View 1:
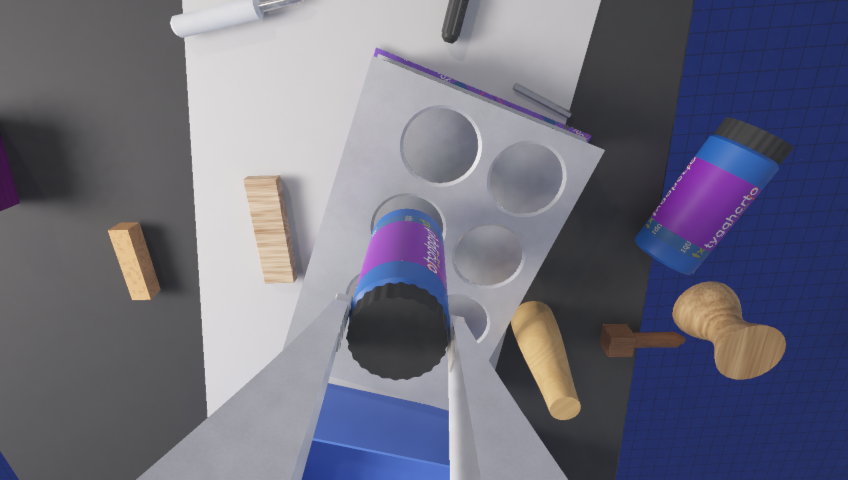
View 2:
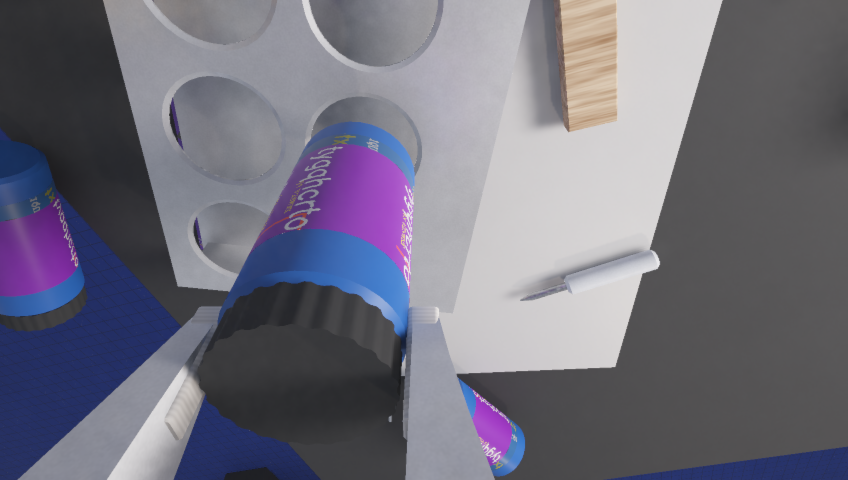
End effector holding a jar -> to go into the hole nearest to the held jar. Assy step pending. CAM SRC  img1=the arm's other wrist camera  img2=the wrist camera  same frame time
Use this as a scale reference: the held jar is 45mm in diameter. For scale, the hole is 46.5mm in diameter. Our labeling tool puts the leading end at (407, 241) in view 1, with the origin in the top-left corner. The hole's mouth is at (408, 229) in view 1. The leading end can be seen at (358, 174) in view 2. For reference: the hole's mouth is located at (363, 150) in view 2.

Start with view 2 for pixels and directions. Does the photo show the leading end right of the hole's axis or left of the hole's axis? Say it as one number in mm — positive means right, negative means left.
+0.2

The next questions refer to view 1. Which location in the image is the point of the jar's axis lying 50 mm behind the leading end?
(403, 281)

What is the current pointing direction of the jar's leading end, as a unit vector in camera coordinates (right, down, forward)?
[0.00, -0.42, 0.91]

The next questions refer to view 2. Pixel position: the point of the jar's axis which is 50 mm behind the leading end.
(337, 251)

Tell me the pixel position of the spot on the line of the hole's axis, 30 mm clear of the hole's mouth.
(354, 184)

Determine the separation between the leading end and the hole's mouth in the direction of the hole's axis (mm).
20.5 mm

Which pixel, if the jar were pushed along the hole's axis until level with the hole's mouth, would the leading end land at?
(364, 151)

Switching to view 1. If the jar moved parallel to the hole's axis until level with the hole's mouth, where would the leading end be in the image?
(408, 228)
